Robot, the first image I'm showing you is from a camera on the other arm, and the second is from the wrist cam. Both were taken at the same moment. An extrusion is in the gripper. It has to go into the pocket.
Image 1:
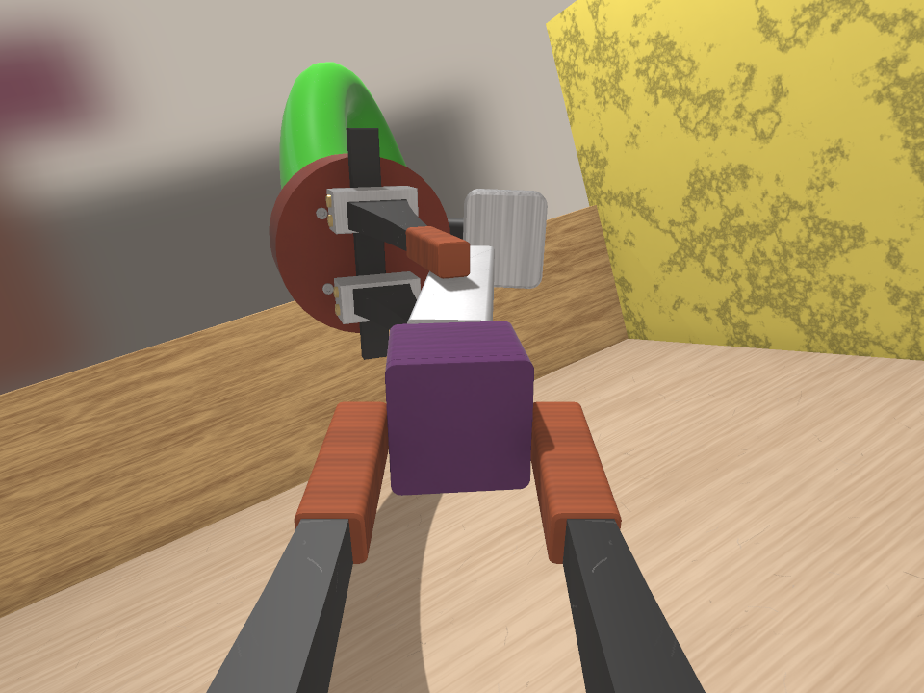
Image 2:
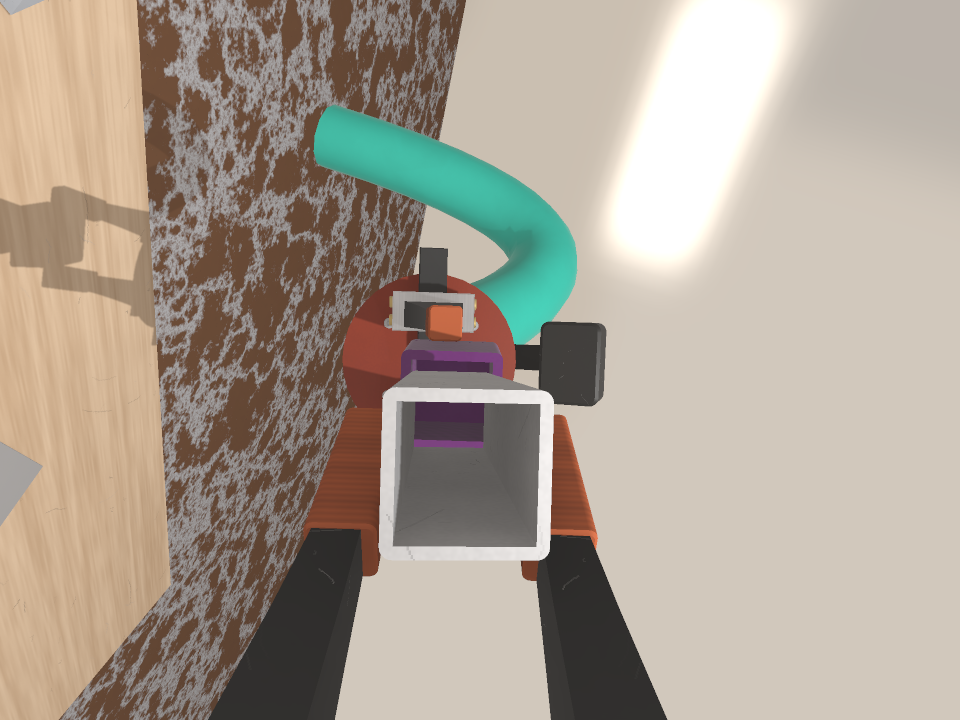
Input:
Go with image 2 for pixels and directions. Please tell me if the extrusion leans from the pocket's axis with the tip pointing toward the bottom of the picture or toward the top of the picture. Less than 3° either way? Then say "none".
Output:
Down
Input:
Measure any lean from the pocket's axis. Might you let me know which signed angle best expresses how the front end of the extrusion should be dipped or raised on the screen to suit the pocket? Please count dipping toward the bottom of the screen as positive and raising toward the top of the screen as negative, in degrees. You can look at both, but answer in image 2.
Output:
-8°
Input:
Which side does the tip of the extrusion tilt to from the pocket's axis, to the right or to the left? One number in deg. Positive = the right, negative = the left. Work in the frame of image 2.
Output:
-3
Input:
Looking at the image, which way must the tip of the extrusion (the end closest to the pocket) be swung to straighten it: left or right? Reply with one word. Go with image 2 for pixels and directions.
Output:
right
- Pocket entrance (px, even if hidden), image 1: [452, 380]
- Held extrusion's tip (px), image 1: [449, 358]
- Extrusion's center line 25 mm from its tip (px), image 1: [456, 323]
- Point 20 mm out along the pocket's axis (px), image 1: [447, 349]
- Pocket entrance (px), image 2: [450, 401]
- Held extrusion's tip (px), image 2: [449, 412]
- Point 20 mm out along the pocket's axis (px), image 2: [448, 419]
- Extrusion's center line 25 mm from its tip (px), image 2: [452, 424]
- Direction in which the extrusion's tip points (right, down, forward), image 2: [-0.08, -0.01, 1.00]
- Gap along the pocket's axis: 14 mm
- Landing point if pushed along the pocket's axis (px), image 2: [450, 400]
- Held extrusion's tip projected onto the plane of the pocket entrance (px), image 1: [452, 379]
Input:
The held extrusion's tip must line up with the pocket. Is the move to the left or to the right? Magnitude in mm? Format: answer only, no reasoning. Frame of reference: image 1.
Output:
0 mm
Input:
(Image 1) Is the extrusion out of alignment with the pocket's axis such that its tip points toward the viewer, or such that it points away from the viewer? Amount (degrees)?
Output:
1° away
